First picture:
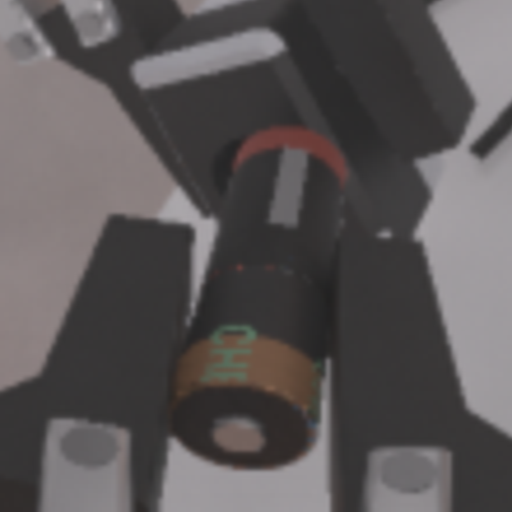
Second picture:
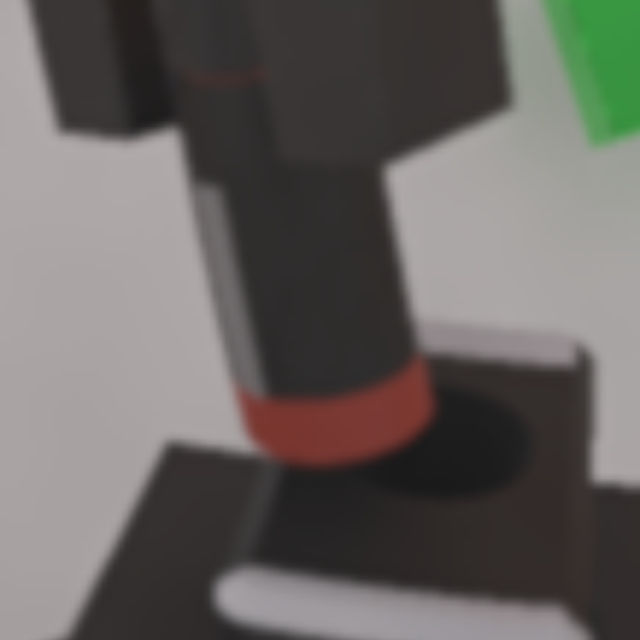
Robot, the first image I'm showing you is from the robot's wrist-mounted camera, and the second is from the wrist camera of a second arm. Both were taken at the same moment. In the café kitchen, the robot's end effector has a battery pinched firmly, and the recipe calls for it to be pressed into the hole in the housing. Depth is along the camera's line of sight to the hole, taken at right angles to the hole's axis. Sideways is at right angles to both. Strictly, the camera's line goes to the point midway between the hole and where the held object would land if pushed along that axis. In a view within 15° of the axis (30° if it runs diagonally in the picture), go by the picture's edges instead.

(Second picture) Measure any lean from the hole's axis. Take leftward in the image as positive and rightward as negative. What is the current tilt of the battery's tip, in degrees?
-13°
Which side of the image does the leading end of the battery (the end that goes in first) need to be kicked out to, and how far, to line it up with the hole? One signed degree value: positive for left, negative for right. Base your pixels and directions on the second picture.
13°
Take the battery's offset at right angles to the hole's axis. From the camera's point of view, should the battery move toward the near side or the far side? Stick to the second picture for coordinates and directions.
Toward the far side.
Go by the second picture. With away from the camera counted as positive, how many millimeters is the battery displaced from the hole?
-2.1 mm
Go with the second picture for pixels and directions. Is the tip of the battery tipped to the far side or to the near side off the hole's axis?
Near side
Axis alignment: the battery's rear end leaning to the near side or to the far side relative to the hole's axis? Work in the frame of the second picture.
Far side
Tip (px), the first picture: [291, 168]
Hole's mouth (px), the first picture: [264, 183]
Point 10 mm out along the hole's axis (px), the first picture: [235, 221]
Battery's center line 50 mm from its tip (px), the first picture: [240, 429]
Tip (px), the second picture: [338, 419]
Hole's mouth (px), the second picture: [433, 439]
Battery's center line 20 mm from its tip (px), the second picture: [289, 188]
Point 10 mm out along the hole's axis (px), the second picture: [441, 341]
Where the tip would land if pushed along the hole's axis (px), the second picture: [336, 447]
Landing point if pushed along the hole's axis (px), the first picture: [298, 157]
